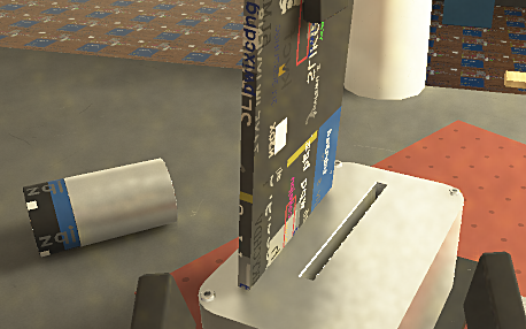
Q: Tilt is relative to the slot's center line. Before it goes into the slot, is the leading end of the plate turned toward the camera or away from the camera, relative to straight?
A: away
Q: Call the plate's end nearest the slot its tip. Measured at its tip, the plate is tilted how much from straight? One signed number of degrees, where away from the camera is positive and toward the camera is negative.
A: +4°
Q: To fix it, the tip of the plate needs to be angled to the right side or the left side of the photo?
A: It needs to be angled to the right side.
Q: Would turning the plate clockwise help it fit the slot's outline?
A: Yes.
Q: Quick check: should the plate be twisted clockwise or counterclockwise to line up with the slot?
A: clockwise
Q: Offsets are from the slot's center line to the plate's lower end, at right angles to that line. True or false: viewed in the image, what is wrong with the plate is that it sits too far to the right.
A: False
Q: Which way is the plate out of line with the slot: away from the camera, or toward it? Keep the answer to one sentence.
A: It is out of line toward the camera.
